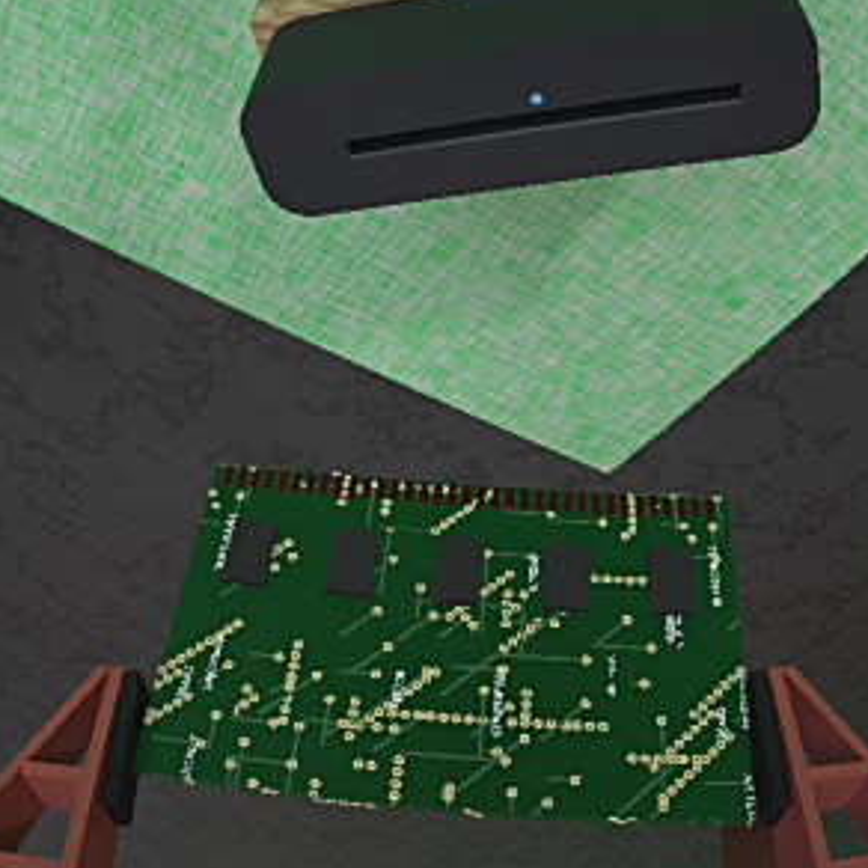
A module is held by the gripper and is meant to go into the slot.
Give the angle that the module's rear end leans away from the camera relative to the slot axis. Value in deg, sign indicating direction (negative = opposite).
-2

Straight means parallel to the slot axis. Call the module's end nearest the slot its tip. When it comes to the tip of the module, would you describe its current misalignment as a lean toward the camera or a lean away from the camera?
Away

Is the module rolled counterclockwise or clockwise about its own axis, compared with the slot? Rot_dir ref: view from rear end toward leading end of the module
clockwise

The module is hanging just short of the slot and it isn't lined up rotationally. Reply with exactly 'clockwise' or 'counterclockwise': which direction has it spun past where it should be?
clockwise

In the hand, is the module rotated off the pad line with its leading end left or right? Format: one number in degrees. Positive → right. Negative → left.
5

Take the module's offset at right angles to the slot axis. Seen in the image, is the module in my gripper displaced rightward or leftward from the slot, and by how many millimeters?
Leftward, 10 mm

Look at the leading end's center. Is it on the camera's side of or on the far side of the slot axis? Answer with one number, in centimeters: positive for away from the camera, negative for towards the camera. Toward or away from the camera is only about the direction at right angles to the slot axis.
1.1

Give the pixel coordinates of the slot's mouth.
(541, 120)

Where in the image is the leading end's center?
(470, 486)

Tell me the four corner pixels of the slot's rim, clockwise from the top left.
(346, 143), (740, 85), (741, 100), (351, 157)

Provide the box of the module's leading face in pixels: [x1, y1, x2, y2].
[228, 463, 717, 502]

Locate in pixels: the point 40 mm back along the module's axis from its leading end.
(445, 747)

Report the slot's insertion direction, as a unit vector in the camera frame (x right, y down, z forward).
[0.06, -0.67, 0.74]

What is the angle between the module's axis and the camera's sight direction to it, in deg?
52°

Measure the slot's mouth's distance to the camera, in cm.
19.4 cm

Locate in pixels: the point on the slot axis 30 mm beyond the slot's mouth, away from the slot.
(542, 223)

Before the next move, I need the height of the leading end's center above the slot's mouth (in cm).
7.4 cm

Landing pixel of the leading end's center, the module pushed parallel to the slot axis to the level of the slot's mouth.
(488, 168)
